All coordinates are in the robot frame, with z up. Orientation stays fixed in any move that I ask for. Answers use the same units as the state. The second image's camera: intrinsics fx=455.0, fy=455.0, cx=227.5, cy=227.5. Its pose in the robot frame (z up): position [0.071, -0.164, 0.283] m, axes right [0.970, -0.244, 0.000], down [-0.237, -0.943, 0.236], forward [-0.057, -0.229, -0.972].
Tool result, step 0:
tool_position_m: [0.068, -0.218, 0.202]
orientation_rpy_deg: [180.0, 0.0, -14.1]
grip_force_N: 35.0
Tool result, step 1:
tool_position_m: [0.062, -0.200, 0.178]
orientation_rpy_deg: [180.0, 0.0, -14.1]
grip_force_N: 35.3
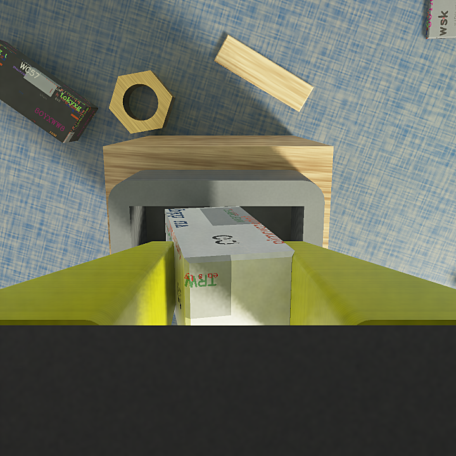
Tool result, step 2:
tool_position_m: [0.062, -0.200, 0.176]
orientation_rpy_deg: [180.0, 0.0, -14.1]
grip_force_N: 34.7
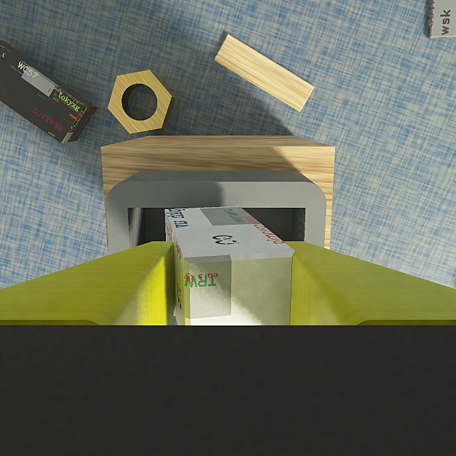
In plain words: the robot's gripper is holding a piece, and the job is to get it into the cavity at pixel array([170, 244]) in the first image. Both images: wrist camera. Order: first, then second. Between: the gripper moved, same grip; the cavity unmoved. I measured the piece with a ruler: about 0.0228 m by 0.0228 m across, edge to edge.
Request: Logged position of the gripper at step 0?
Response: [0.068, -0.218, 0.202]
